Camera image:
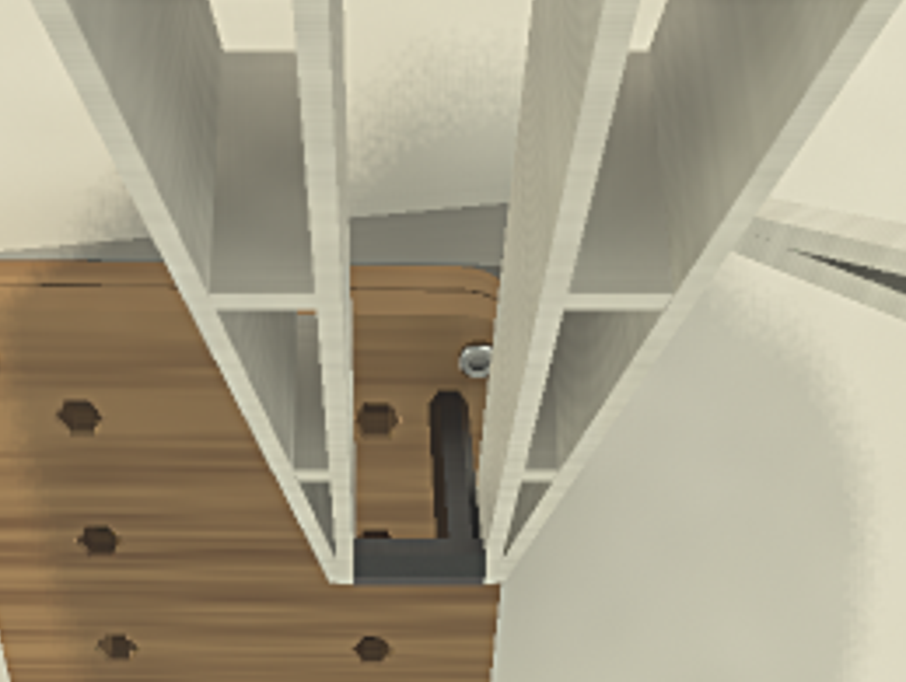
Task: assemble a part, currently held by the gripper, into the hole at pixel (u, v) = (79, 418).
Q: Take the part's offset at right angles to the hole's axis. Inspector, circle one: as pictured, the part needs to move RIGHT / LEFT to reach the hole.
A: Left
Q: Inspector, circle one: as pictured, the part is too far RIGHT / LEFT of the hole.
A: Right
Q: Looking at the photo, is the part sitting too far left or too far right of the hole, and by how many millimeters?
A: Too far right, 43.6 mm
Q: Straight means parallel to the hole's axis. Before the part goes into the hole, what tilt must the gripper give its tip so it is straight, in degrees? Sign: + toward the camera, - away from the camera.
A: +4°
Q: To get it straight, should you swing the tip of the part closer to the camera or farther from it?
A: closer
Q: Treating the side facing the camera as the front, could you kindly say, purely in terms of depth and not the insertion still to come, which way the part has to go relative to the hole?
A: Toward the back
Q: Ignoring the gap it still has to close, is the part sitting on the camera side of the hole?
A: Yes
